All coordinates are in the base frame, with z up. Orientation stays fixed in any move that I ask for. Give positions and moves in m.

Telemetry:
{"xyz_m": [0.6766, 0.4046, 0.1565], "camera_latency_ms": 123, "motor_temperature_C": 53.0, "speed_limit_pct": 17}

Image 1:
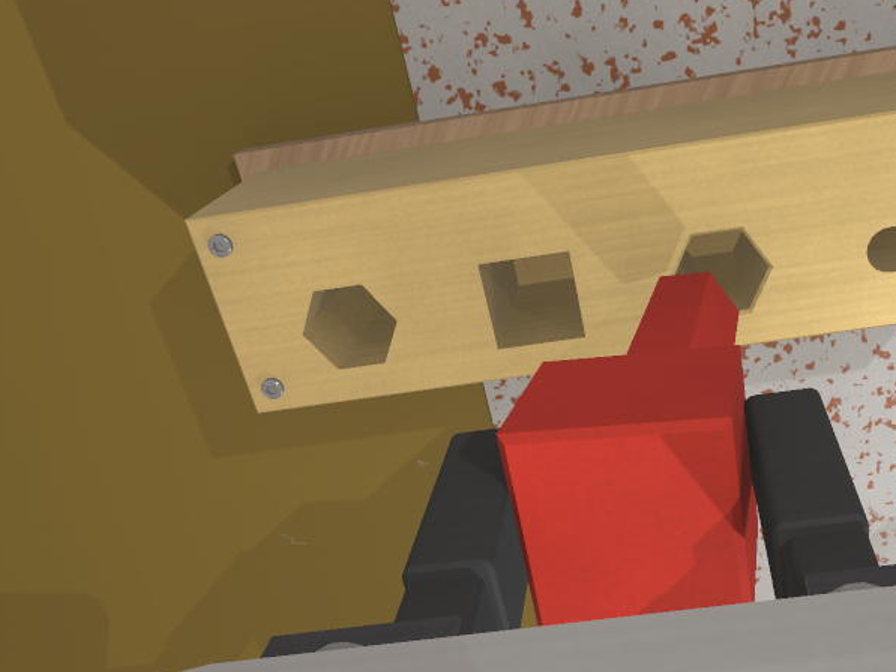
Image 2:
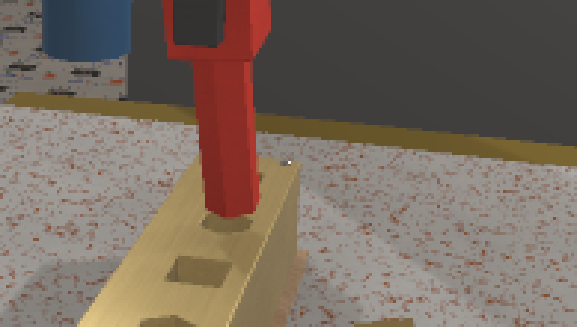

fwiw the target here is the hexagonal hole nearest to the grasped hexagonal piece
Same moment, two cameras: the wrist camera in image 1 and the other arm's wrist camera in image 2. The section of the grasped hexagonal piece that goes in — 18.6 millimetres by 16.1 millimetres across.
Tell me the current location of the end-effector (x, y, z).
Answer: [0.6766, 0.4046, 0.1565]
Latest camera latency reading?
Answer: 123 ms
